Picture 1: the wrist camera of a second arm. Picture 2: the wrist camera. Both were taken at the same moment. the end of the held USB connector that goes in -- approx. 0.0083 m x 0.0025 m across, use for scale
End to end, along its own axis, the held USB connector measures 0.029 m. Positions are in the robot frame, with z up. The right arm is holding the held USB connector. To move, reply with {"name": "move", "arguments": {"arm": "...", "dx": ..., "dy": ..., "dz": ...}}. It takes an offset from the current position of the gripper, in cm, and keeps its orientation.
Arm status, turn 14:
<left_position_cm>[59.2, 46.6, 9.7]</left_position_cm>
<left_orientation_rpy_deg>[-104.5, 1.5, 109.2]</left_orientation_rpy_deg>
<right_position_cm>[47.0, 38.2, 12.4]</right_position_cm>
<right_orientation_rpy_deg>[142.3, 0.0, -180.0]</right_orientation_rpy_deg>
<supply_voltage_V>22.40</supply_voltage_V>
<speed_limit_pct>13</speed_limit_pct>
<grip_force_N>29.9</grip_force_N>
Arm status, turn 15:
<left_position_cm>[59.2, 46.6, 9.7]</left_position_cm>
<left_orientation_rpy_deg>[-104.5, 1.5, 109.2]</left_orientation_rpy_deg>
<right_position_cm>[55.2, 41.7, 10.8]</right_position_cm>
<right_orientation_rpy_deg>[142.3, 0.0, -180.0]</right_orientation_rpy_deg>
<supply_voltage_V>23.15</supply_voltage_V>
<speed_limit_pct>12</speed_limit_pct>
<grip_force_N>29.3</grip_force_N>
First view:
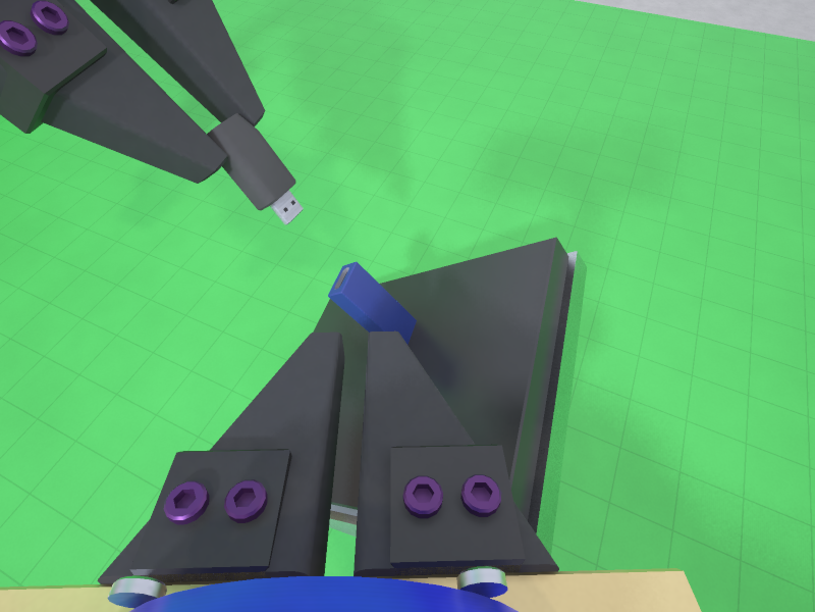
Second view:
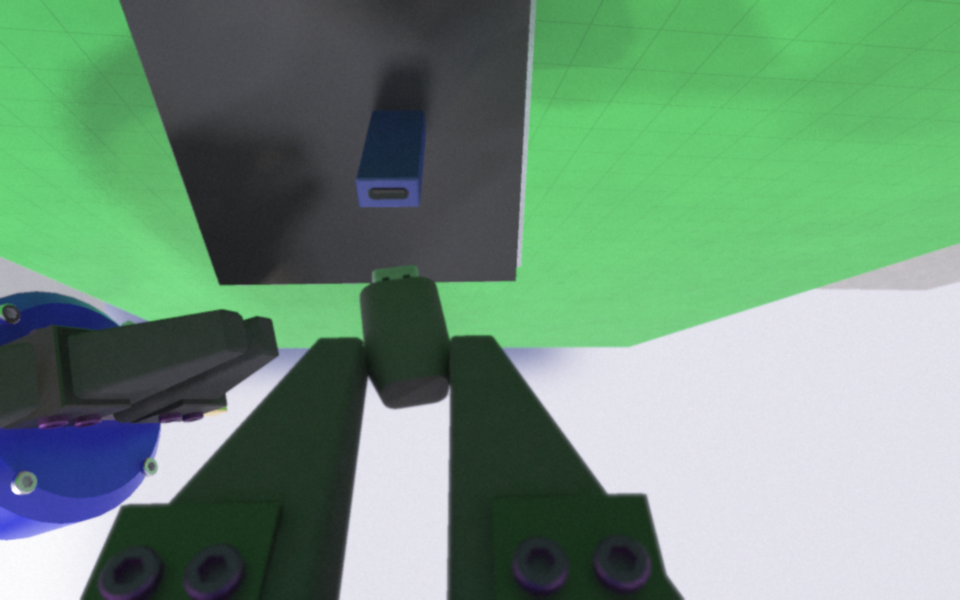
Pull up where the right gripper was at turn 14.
[47.0, 38.2, 12.4]
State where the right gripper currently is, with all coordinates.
[55.2, 41.7, 10.8]
